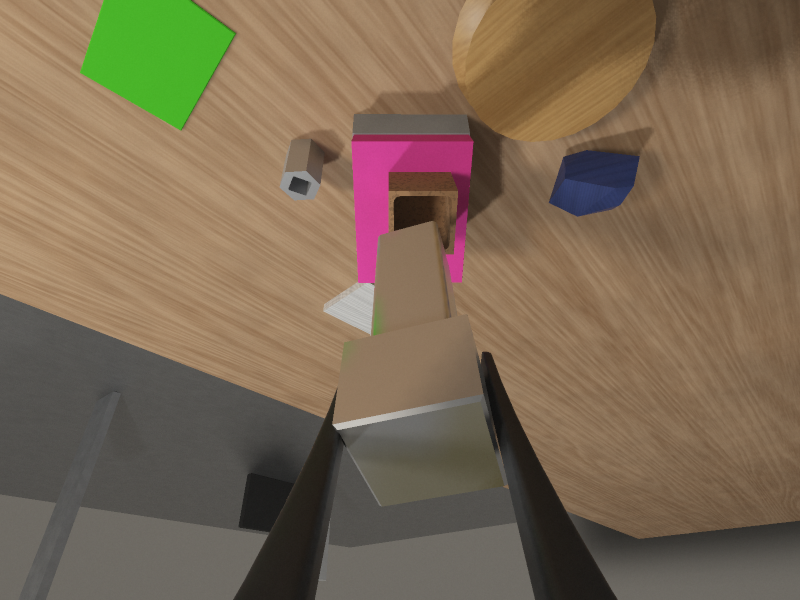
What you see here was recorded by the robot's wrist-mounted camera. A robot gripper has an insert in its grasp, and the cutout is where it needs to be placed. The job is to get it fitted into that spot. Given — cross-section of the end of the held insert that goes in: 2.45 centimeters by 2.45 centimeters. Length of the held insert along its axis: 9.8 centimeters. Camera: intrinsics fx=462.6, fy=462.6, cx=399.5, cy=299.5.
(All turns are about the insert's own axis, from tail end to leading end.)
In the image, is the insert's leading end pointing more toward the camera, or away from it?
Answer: away
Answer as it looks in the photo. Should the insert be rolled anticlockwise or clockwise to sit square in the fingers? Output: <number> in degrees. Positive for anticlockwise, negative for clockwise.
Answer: -17
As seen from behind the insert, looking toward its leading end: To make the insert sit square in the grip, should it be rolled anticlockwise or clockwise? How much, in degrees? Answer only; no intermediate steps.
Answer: clockwise, 17°
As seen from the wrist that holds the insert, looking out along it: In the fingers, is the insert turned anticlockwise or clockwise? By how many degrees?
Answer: anticlockwise, 17°
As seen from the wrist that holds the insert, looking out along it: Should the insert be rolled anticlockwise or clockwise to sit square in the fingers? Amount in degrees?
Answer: clockwise, 17°
